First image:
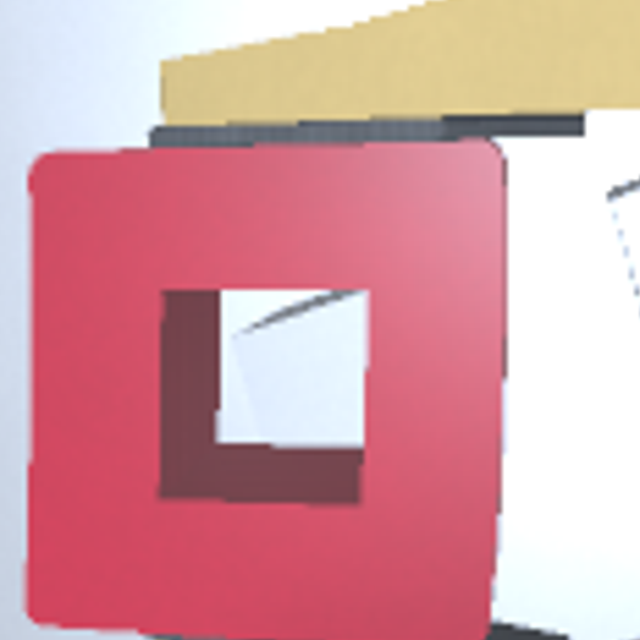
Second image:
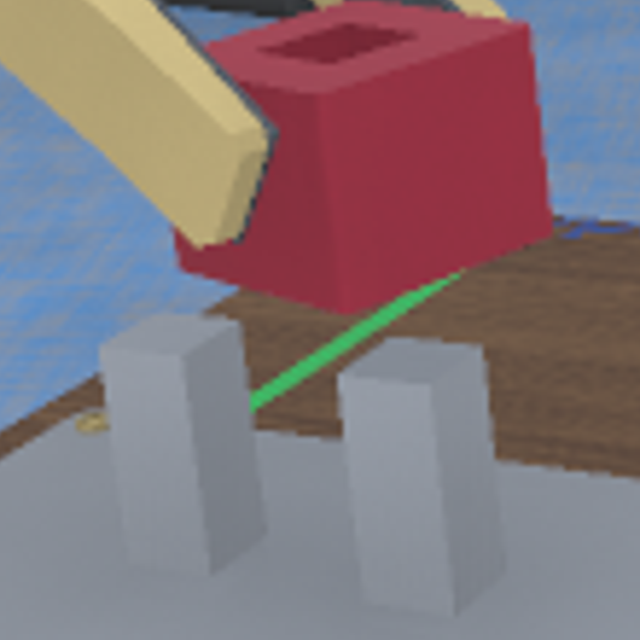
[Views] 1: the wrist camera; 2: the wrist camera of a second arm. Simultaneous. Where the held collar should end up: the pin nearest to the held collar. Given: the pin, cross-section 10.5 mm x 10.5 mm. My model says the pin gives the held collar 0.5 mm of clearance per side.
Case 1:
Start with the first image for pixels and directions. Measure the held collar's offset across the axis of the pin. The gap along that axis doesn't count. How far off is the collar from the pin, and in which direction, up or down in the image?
3.5 mm up
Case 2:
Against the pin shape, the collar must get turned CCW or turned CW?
CCW
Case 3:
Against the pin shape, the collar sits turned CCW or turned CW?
CW
